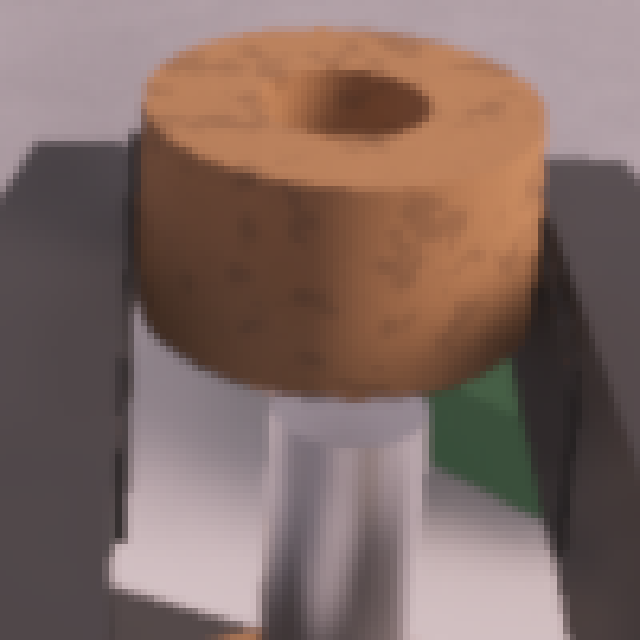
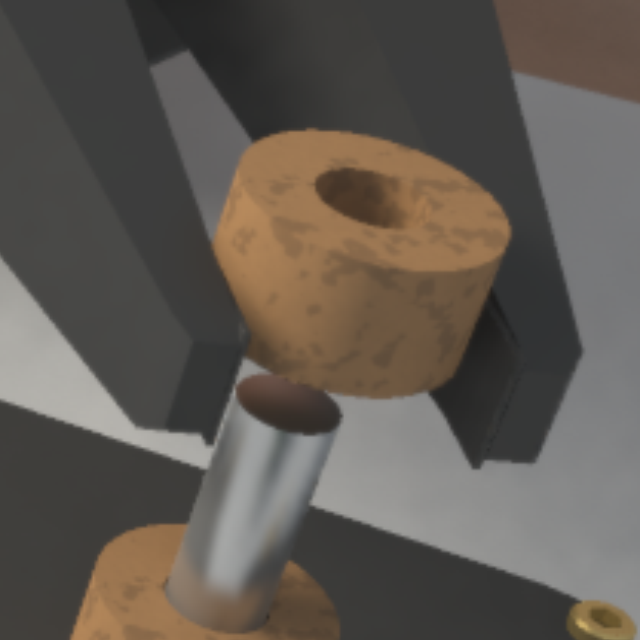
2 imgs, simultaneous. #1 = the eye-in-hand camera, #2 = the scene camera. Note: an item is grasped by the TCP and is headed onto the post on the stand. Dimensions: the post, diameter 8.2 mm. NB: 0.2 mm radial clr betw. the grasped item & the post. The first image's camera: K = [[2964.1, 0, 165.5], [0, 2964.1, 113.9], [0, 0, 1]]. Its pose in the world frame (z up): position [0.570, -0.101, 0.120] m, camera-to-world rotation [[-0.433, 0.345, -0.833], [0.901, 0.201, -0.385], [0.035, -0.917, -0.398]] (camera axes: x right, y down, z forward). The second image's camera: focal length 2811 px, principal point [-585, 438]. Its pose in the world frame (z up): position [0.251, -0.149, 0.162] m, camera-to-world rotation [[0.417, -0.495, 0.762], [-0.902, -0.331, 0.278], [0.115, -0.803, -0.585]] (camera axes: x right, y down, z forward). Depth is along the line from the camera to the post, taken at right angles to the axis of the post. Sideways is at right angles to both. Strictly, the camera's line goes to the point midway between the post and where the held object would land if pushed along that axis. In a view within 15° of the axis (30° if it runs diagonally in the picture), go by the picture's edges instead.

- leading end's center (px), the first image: [331, 309]
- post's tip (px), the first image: [349, 408]
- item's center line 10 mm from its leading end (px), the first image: [343, 127]
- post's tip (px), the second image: [288, 403]
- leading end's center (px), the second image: [326, 325]
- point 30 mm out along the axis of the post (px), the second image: [415, 59]
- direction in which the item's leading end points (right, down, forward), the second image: [-0.11, 0.80, 0.58]
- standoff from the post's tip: 6.5 mm
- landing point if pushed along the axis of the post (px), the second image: [300, 394]
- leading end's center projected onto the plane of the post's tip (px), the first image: [324, 421]

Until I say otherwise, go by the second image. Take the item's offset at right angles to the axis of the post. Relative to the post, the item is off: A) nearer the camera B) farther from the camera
B

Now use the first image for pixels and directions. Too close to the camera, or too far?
Too close.

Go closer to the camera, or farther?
Farther.

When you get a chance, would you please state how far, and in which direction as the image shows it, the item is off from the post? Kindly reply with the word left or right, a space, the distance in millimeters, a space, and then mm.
left 1.2 mm
